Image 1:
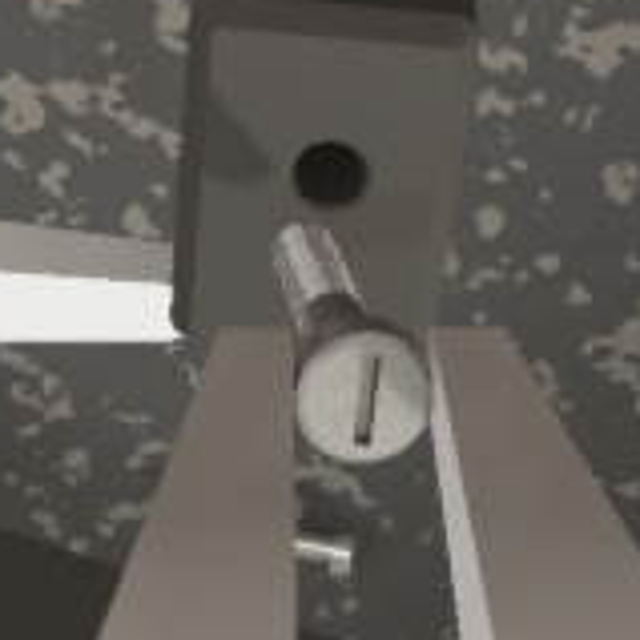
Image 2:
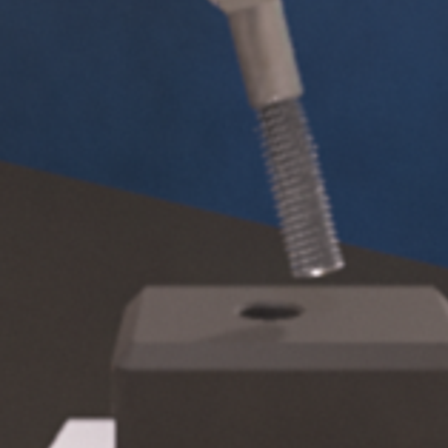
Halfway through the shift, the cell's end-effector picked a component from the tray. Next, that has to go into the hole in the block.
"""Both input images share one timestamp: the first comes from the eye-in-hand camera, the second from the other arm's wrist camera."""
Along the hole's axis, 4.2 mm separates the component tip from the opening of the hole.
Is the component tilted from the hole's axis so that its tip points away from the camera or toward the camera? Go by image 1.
Away

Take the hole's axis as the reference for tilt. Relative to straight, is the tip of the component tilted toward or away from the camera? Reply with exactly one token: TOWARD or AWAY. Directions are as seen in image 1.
AWAY

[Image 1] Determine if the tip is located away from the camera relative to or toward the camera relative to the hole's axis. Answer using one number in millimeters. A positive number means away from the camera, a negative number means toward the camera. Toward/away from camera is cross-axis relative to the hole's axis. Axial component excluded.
4.4

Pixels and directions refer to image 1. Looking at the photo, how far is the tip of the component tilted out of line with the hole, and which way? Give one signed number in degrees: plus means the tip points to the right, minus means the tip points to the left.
-9°
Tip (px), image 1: (302, 250)
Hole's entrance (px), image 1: (329, 176)
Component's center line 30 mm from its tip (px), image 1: (364, 395)
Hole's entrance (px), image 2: (269, 310)
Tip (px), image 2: (318, 272)
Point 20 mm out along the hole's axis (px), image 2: (270, 96)
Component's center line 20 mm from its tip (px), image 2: (265, 56)
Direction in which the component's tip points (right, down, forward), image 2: [0.25, 0.94, 0.23]
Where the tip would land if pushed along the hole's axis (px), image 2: (317, 315)
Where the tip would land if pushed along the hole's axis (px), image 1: (303, 222)
